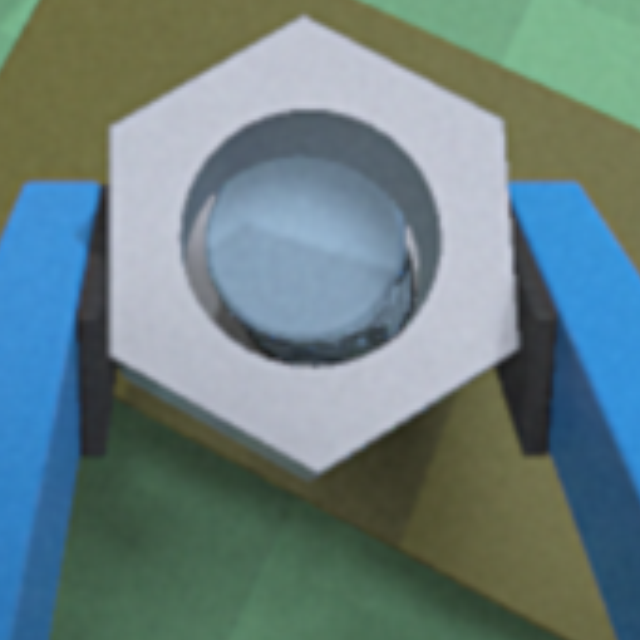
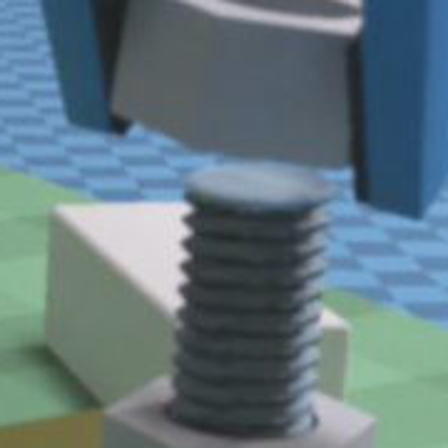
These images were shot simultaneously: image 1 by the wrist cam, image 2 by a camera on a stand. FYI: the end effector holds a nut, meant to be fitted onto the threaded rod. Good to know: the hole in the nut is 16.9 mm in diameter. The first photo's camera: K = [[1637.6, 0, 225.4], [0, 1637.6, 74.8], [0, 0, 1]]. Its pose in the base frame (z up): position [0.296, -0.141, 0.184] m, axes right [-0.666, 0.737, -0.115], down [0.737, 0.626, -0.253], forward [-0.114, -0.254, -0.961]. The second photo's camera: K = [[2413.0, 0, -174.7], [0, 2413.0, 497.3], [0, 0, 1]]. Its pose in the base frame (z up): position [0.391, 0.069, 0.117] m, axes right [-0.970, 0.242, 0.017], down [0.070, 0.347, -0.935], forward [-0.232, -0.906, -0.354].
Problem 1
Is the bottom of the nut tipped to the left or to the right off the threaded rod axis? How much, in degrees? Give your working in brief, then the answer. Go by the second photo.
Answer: Bottom at (252, 130)
10 mm back along its center line: (272, 34)
If it were straight, that would be at (260, 32)
The difference has a component of 11.7 px to the right
At about 10.04 px/mm, that's 11.7 / 10.04 = 1.2 mm
Its top leans asin(1.2 / 10) = 7° that way, so its bottom points to the left
Answer: Left, 7°
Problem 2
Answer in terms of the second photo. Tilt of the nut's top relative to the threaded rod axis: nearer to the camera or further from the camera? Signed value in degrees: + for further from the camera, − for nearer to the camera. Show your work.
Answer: If it were straight, the nut would be seen about 78° from end-on
It's seen about 77° from end-on
Its top leans 78 - 77 = 1° nearer to the camera, so its bottom points further from the camera
Answer: -1
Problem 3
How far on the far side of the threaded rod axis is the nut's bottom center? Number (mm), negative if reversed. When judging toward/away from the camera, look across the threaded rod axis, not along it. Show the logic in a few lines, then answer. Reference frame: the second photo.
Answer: Bottom at (252, 130), threaded rod at (259, 179)
Gap along the axis ≈ 5.8 mm
Pushed straight on, it lands at (248, 185)
Its miss has a component of 6.7 px nearer to the camera
Scale that way ≈ 2.17 px/mm
Offset = 6.7 / 2.17 = 3.1 mm
Answer: -3.1
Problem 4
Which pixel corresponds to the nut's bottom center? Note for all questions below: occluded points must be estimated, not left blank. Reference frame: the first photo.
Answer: (301, 270)
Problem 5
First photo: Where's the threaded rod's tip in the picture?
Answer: (303, 238)
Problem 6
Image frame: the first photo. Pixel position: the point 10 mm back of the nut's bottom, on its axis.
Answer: (308, 245)
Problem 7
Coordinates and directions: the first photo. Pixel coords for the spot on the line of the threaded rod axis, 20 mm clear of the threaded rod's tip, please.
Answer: (282, 189)
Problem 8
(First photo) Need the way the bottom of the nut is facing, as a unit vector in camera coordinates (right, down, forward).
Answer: [0.00, 0.28, 0.96]
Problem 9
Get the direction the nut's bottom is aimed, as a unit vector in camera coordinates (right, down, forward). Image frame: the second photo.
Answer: [-0.13, 0.91, 0.39]
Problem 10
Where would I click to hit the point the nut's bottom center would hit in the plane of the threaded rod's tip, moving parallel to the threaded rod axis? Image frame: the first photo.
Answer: (306, 281)
